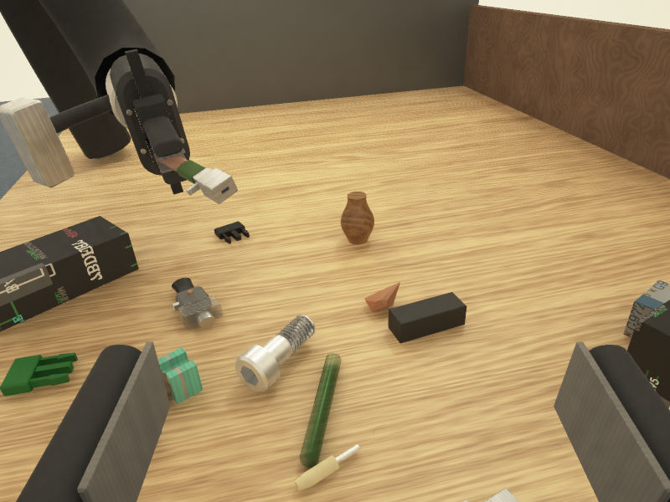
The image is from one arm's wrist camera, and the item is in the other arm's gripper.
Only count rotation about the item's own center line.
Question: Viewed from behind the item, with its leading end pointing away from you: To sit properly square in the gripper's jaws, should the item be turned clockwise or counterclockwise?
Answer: Counterclockwise
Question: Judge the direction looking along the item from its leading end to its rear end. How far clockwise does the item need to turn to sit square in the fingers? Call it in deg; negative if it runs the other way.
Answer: 10.1
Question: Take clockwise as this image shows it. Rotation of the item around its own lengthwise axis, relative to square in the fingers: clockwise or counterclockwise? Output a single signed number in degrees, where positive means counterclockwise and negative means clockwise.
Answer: 10.1
